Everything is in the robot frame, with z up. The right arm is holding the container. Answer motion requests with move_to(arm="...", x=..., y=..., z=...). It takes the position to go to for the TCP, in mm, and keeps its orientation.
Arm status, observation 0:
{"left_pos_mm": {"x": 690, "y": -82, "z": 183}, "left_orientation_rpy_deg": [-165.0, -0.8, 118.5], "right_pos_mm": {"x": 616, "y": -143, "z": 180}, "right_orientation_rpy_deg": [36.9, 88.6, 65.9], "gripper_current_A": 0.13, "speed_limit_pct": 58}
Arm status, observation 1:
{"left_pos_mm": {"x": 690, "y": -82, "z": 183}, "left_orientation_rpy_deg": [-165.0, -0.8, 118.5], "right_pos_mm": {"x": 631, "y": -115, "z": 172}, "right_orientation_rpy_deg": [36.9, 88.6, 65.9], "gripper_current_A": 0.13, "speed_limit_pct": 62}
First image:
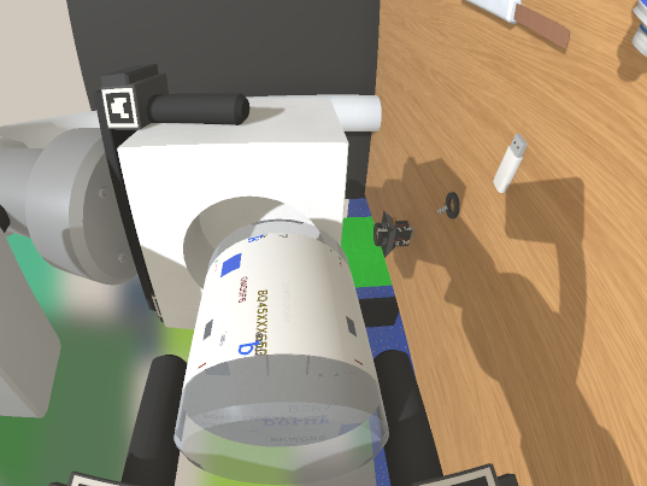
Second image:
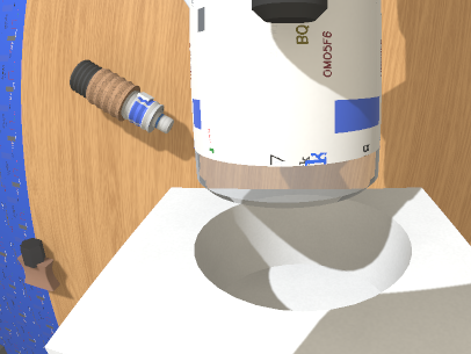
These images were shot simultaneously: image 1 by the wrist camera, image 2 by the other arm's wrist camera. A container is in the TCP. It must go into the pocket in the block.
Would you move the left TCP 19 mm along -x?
move_to(arm="left", x=671, y=-82, z=183)
